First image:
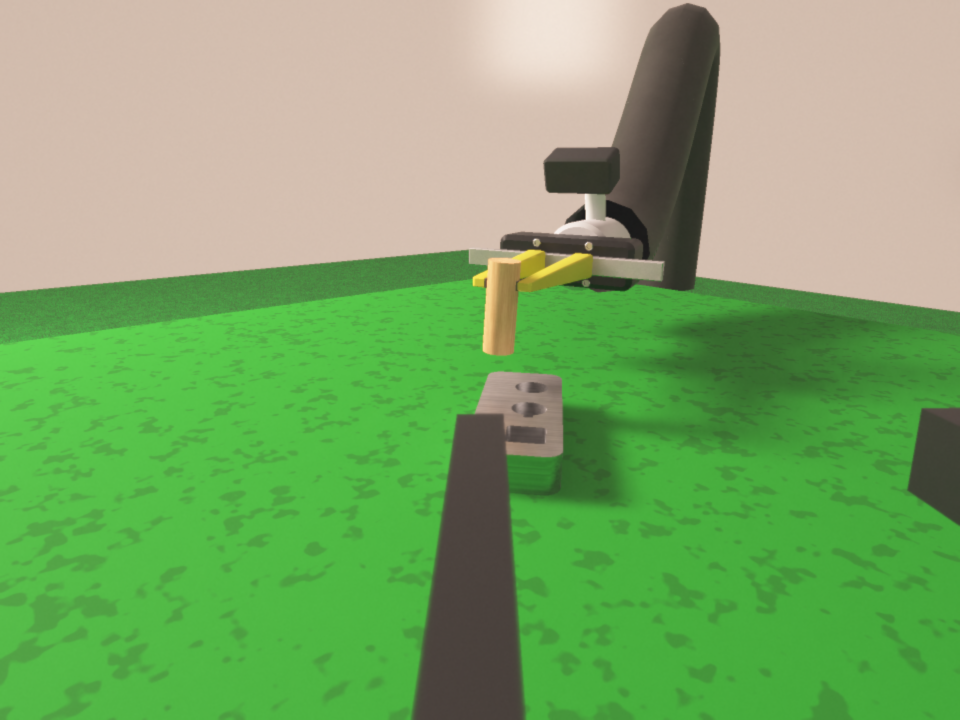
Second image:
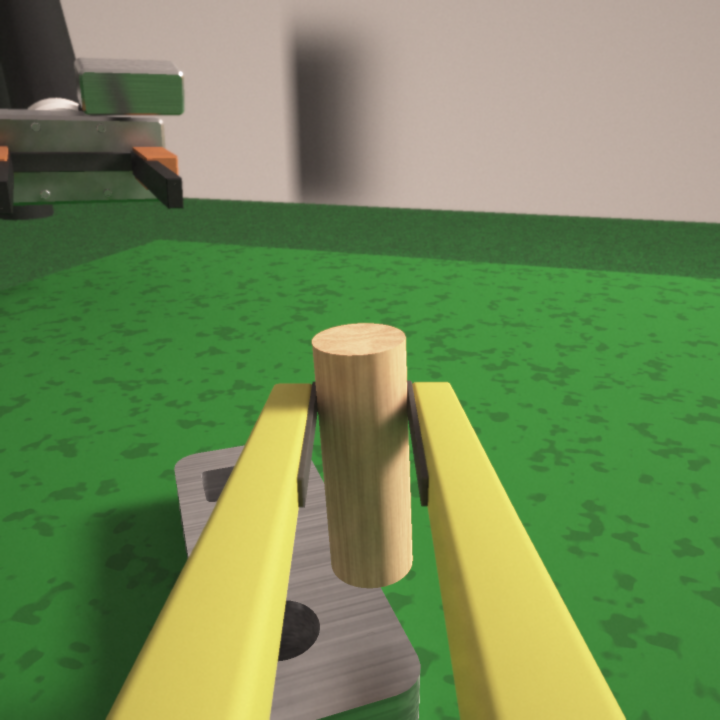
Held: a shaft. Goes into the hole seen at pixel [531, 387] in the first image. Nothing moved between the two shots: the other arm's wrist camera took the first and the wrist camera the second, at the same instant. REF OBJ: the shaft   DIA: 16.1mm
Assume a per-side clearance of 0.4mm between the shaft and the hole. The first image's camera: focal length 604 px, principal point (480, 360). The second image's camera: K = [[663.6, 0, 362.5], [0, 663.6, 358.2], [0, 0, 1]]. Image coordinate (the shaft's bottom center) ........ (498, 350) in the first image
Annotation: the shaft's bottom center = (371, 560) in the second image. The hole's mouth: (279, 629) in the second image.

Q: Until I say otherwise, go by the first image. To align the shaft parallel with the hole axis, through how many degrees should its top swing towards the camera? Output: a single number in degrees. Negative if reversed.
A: -1

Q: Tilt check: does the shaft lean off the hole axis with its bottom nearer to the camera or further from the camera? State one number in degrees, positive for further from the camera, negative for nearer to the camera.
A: 1

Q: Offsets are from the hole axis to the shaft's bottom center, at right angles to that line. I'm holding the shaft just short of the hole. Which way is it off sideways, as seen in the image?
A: Left.

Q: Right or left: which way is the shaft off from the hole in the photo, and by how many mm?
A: Left, 18.0 mm

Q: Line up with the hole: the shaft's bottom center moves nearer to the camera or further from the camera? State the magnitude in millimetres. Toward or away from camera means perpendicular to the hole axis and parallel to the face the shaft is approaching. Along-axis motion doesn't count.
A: 6.9 mm nearer

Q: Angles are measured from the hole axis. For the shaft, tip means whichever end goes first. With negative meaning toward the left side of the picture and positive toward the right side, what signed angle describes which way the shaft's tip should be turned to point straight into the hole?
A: +2°

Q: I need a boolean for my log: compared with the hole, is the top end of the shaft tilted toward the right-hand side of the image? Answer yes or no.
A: yes

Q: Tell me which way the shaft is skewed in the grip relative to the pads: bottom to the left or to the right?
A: Left
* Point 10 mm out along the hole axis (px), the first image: (532, 368)
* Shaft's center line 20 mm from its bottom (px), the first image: (501, 313)
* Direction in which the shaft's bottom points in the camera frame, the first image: [-0.06, 0.95, 0.31]
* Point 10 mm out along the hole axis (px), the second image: (276, 590)
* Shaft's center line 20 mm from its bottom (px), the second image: (366, 473)
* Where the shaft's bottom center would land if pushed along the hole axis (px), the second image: (371, 627)
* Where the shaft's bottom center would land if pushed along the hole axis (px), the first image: (497, 381)

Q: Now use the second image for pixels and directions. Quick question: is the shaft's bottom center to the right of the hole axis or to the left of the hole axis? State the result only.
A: Right
